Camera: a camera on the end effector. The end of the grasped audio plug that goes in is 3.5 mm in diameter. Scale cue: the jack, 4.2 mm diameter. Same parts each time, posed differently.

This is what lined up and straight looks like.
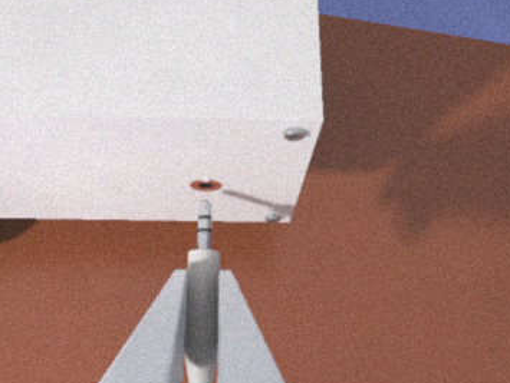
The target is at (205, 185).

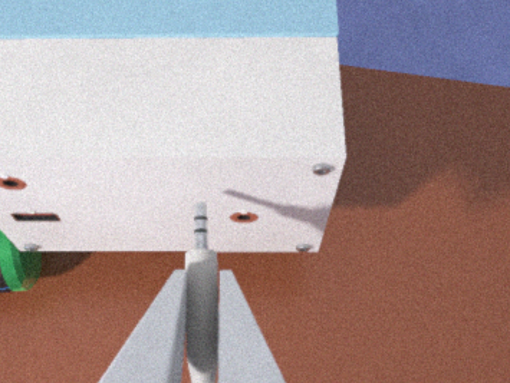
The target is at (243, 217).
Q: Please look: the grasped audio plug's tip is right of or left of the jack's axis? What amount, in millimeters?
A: Left, 12 mm
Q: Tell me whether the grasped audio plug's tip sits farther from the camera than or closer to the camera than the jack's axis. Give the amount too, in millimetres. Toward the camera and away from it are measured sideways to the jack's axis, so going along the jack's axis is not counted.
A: Closer, 24 mm
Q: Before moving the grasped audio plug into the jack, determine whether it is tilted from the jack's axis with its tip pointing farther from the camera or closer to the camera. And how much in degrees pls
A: Closer, 1°

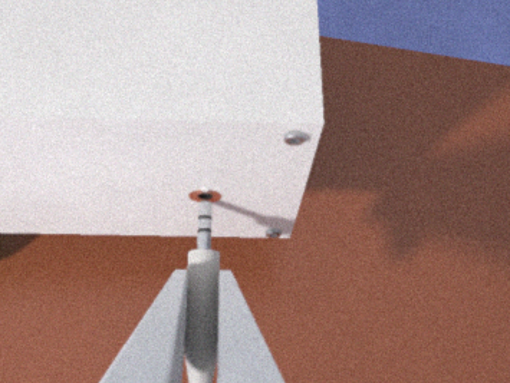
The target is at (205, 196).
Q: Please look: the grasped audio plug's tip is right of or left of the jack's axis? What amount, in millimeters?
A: 0 mm
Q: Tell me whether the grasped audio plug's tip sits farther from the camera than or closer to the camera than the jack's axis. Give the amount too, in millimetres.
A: Farther, 1 mm
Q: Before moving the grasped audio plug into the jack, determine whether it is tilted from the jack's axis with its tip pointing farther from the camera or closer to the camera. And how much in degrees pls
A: Closer, 3°

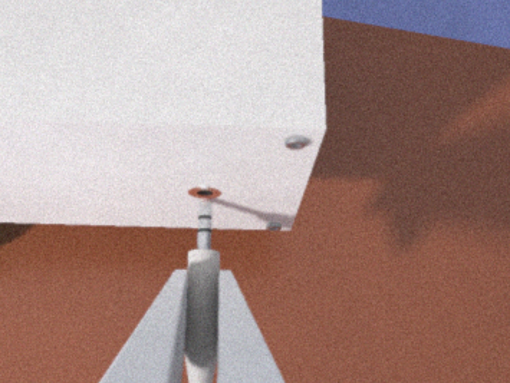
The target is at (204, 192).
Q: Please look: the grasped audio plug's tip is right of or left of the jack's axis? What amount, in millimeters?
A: 0 mm
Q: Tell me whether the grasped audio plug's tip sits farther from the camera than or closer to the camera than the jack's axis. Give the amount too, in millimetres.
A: Farther, 4 mm
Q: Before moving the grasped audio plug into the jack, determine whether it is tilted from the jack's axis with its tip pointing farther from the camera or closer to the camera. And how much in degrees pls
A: 0°
